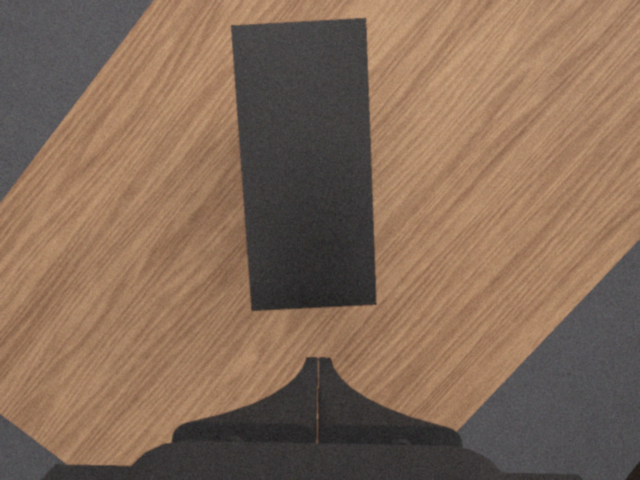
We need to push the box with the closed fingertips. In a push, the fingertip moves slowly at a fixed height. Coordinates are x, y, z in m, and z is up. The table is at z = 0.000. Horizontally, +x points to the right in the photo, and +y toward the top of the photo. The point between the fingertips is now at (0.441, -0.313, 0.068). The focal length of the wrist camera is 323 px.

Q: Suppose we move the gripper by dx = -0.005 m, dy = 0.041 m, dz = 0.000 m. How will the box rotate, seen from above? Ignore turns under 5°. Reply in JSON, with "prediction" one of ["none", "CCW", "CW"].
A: {"prediction": "none"}

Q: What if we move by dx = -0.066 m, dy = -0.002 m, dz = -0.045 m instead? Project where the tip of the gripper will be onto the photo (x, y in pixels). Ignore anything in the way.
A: (202, 327)

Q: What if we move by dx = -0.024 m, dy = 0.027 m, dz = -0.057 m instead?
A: (278, 272)

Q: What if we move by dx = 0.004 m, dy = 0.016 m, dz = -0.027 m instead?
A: (326, 305)

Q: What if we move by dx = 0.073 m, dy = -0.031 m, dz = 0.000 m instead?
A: (488, 430)

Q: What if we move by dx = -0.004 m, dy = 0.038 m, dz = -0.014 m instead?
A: (310, 267)

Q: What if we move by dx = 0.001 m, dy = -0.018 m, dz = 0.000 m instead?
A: (321, 401)
